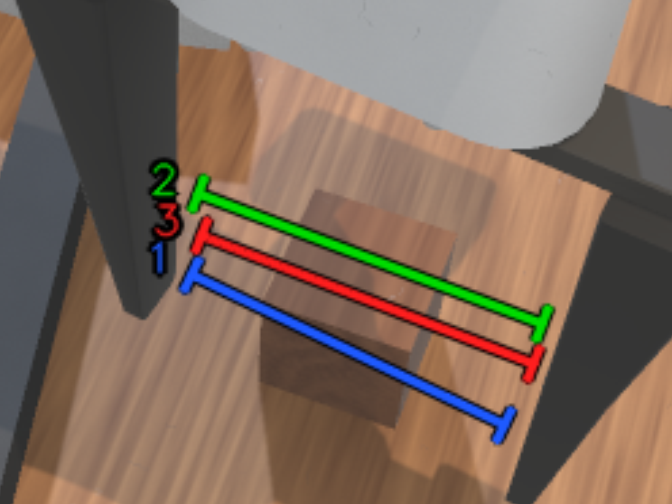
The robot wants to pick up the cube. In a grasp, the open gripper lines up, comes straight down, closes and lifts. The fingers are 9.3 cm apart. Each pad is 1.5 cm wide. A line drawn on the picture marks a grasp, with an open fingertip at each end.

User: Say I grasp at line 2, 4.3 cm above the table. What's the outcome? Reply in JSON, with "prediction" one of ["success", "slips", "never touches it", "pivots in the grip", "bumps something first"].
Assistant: {"prediction": "never touches it"}
